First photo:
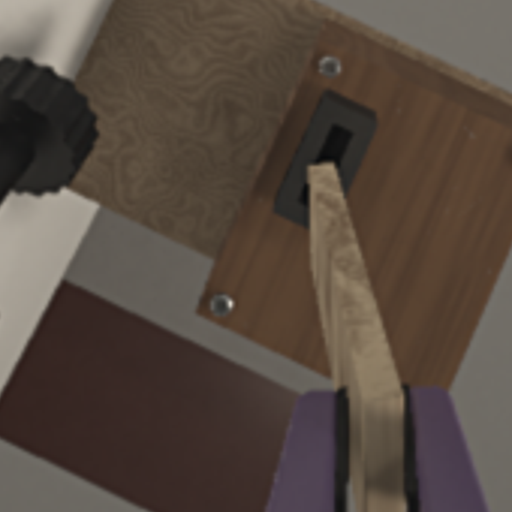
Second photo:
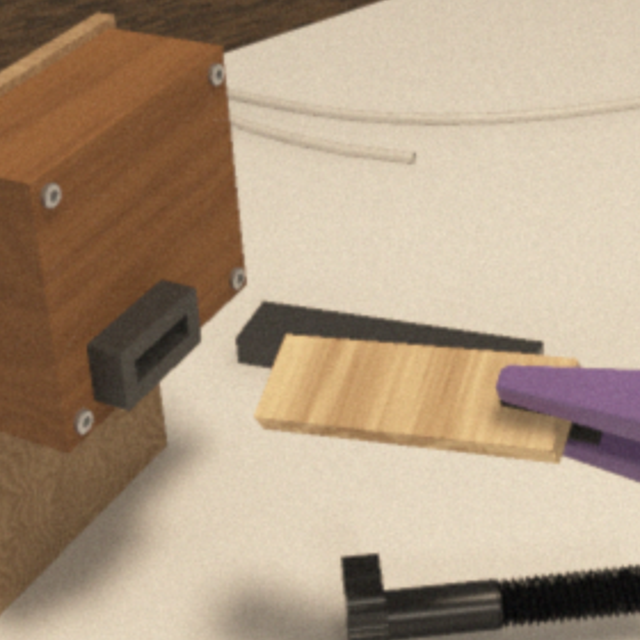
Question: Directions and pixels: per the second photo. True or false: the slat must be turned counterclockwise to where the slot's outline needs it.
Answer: False
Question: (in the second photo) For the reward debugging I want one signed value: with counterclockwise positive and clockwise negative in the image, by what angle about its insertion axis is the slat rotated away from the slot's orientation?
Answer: 27°
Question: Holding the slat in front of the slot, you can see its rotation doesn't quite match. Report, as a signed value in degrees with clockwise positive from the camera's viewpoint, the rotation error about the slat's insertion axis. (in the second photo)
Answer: -27 degrees
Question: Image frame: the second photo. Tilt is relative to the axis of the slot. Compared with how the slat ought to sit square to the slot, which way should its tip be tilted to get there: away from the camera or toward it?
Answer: Toward it
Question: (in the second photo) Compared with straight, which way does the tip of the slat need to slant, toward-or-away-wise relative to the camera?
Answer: Toward the camera
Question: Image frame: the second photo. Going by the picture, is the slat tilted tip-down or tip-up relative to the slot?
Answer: tip-down
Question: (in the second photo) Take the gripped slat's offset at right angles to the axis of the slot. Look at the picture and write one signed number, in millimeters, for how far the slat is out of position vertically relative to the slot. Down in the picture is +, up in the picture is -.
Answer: +0.9 mm
